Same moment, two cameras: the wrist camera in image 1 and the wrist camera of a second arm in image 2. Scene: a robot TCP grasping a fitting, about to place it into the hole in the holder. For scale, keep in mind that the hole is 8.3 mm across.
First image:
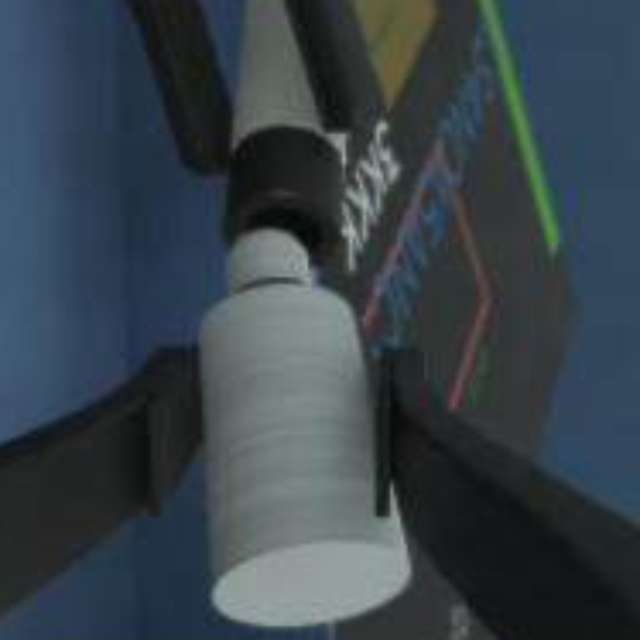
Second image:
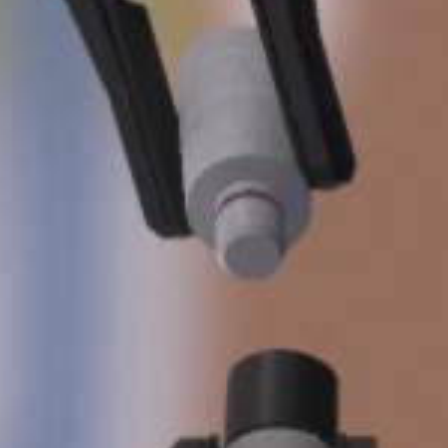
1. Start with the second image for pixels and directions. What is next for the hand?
Tilt the fitting's tail end 4° right and 11° toward the camera, pivoting on its tip. Shift the fitting 4 mm right and 9 mm away from the camera. Then slide it straight in.
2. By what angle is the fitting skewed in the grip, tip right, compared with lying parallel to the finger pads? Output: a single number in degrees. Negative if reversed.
9
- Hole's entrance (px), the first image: (282, 235)
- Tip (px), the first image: (264, 249)
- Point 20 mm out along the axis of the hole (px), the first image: (272, 382)
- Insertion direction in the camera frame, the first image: [0.00, -0.79, 0.61]
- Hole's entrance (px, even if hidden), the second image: (283, 381)
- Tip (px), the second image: (252, 257)
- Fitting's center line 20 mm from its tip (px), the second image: (246, 158)
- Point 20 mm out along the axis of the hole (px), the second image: (288, 250)
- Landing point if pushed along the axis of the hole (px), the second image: (247, 332)
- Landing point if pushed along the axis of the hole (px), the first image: (270, 171)
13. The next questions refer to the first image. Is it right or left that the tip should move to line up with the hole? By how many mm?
2 mm right
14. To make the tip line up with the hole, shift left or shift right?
Right
